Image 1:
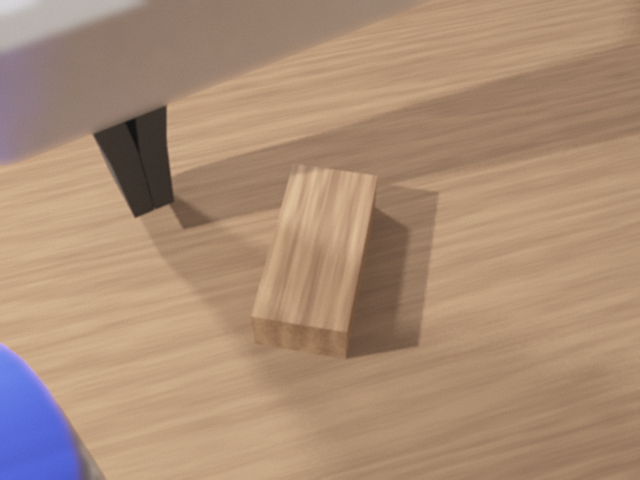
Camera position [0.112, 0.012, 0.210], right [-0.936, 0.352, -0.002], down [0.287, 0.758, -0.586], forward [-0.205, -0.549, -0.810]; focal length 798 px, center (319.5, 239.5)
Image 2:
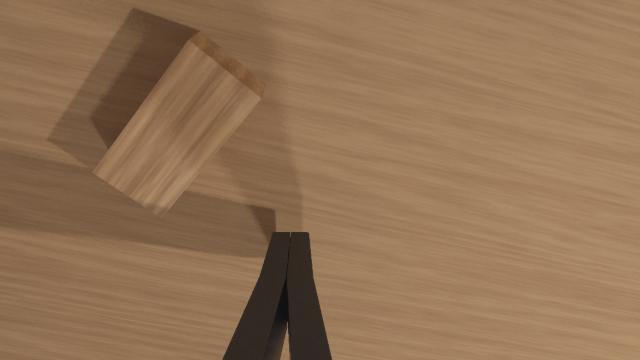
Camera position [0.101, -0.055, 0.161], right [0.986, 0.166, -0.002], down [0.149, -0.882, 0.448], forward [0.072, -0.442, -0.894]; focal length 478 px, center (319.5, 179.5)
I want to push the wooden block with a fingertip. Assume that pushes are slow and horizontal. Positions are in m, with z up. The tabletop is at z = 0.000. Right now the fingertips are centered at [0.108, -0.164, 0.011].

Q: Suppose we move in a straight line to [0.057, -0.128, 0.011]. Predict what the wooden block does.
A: It slides, and turns clockwise by about 40° (seen from above).

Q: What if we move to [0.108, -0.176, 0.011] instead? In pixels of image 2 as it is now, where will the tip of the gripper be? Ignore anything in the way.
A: [286, 282]
